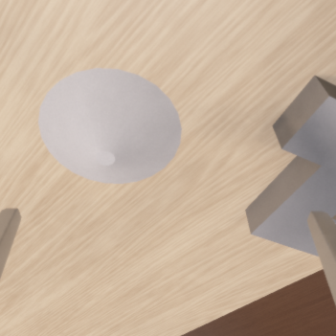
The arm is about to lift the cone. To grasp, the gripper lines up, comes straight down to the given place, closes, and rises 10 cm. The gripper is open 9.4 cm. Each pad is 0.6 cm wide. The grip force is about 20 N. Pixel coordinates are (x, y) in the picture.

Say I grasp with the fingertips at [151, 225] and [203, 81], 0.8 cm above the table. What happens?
The fingers miss it, and close on air.
